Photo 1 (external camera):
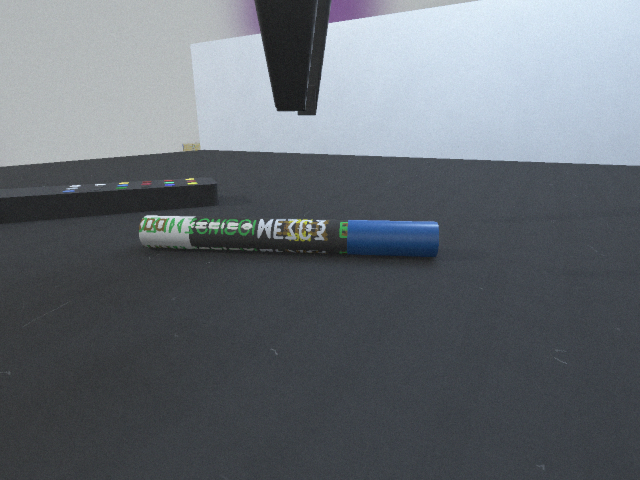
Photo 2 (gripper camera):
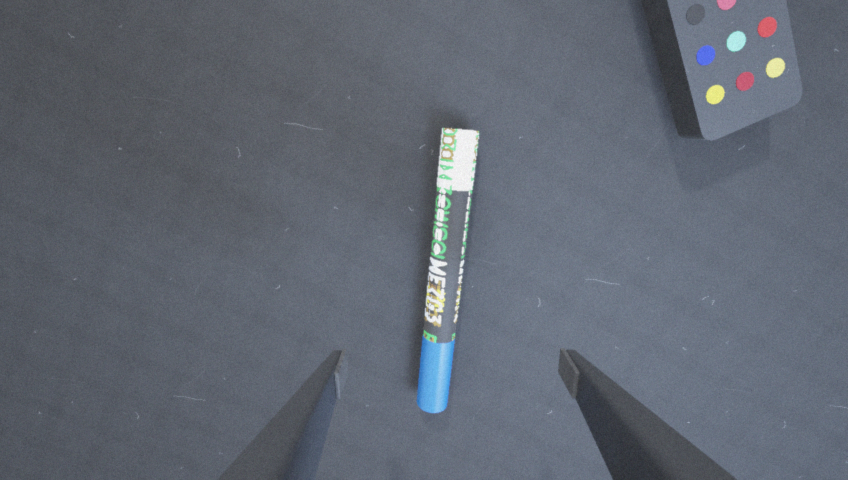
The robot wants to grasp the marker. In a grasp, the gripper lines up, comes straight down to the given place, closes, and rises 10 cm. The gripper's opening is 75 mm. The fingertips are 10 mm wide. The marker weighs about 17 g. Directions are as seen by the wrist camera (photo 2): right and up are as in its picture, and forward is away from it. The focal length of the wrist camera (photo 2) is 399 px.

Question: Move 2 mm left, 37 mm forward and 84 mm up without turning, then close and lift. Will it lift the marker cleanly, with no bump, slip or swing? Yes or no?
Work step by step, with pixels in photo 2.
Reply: Open fingertips: (359, 148) and (527, 148)
Their height above the table: 5 mm
Way in: clear.
The fingers overlap it by 12 mm from their tips.
Width at the pads: 15 mm
Once gripped, the pads press on it head-on.
Weight: about 17 g
Center of mass: (444, 280), 62 mm horizontally from the middle of where it's gripped
The pads can hold that.
Answer: Yes

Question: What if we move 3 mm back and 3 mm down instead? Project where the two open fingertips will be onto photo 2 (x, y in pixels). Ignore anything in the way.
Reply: (346, 371) and (561, 370)

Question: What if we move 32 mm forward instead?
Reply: (362, 338) and (534, 337)

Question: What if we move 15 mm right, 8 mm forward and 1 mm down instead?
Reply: (391, 355) and (591, 354)

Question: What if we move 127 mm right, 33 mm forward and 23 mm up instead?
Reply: (650, 285) and (821, 285)
